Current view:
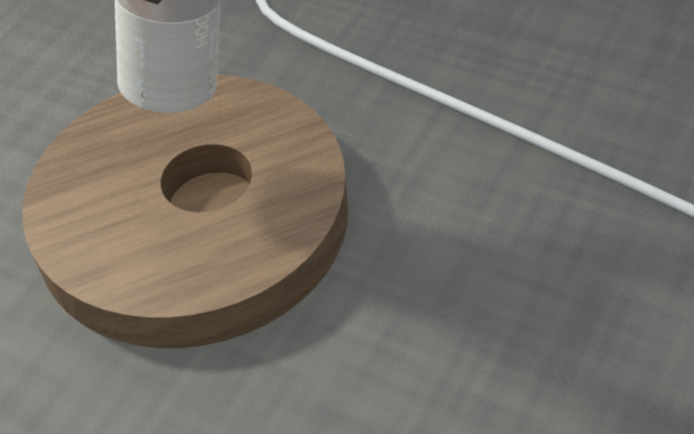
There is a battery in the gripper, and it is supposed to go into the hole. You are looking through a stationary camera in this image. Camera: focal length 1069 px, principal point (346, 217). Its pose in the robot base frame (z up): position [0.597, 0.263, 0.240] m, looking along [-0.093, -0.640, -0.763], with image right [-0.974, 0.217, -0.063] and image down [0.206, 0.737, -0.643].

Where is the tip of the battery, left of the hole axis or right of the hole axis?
Left

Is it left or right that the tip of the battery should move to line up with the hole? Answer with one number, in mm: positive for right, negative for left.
4

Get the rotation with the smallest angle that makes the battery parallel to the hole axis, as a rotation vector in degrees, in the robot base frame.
[-4, 12, 0]

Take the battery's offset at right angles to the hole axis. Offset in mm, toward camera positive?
-4 mm

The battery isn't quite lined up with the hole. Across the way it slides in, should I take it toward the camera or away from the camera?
toward

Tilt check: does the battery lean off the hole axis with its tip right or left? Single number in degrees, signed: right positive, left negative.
-12

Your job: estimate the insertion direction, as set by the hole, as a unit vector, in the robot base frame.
[0.00, 0.00, -1.00]

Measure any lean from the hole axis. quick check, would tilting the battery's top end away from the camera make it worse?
yes

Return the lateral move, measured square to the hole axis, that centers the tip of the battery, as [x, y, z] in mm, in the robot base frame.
[-4.2, 3.9, 0.0]

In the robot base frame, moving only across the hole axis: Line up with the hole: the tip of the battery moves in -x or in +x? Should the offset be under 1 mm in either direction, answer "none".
-x

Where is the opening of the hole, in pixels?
(206, 177)

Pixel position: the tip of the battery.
(167, 83)

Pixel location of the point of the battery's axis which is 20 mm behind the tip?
(167, 19)

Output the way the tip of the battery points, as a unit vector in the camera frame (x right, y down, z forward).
[-0.12, 0.72, 0.68]

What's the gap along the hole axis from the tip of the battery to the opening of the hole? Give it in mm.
34 mm

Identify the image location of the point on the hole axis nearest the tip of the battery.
(184, 89)

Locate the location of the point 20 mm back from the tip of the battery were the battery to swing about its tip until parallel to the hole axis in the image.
(152, 24)

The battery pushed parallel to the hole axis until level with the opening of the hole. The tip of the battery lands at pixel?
(190, 170)
